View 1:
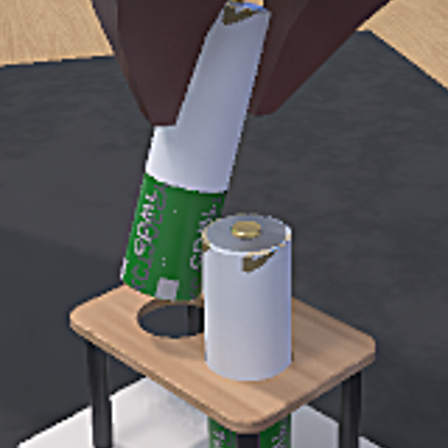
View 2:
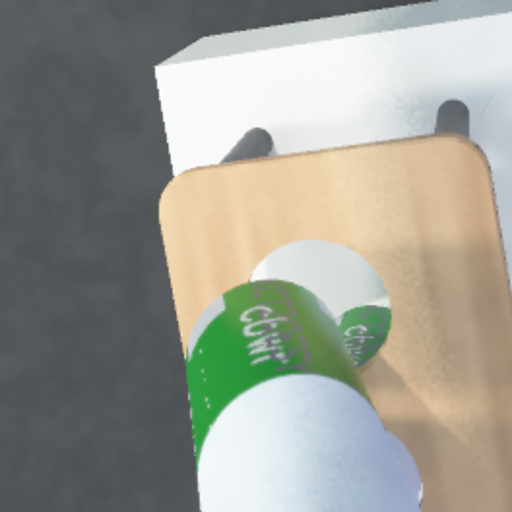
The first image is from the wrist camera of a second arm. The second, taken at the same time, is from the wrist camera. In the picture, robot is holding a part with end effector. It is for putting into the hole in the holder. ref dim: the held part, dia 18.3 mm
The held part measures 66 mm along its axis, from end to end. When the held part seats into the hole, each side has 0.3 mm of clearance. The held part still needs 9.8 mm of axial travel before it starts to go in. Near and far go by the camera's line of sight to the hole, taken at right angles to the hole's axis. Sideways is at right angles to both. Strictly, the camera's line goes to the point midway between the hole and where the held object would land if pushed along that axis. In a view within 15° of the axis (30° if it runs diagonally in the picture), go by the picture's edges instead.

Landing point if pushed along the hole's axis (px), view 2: (279, 320)
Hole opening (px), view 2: (316, 313)

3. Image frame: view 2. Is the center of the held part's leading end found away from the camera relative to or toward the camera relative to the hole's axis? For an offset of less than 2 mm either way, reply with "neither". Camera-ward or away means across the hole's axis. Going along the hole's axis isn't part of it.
Away
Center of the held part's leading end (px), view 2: (264, 354)

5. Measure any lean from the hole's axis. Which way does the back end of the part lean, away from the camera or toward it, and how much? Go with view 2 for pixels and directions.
Toward the camera, 7 degrees.

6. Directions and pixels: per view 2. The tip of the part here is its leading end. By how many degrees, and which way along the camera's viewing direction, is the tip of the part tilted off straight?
7° away from the camera
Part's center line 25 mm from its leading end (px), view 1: (186, 178)
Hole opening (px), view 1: (177, 315)
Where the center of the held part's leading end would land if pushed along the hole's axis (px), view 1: (162, 324)
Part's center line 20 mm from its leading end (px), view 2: (287, 441)
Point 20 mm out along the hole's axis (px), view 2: (288, 388)
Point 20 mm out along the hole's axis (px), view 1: (174, 236)

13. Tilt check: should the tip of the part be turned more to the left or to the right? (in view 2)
right

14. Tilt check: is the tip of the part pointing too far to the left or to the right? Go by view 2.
left
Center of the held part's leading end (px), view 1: (160, 285)

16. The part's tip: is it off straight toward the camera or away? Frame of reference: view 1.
Toward, by 10°.
